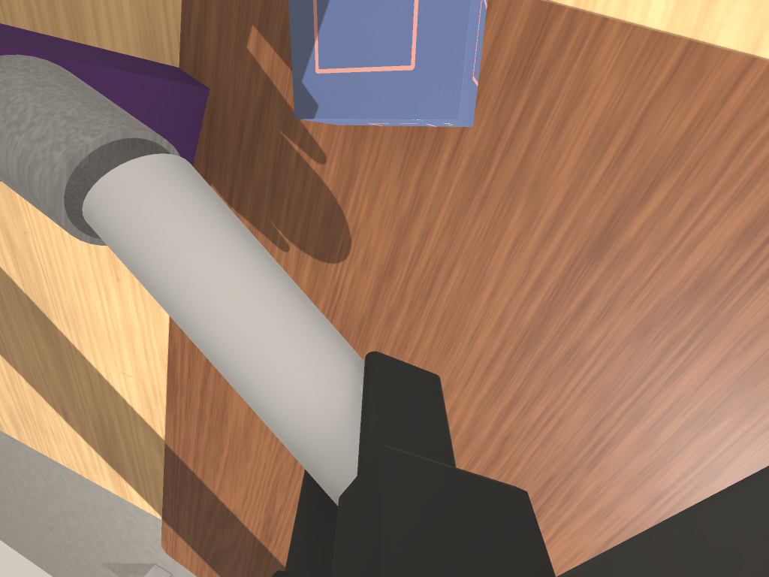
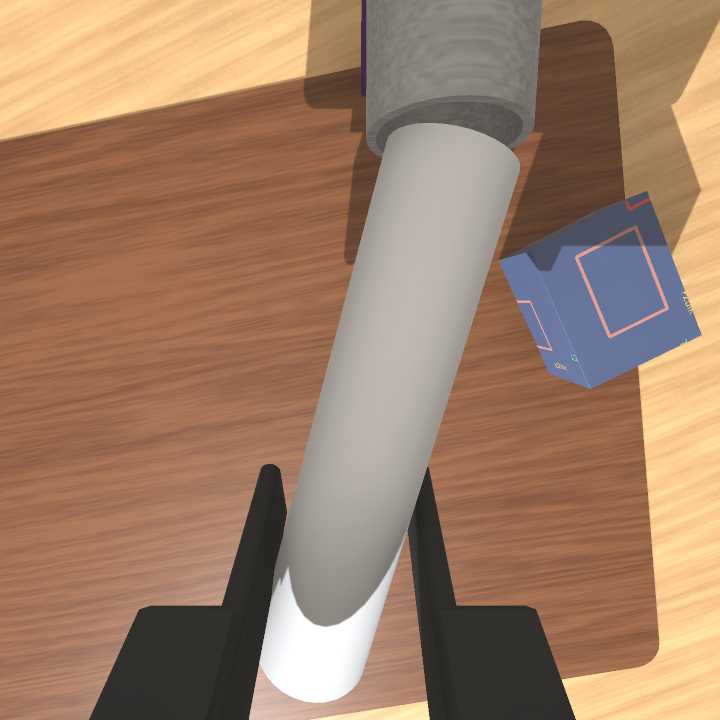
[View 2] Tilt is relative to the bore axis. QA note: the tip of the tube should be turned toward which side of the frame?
Left
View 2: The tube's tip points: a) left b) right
b
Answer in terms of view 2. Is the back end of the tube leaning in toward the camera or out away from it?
toward
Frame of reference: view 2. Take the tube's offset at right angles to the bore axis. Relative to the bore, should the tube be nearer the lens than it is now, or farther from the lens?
Nearer
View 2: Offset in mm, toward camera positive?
-1.1 mm
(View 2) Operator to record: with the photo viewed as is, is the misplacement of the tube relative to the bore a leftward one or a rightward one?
Rightward
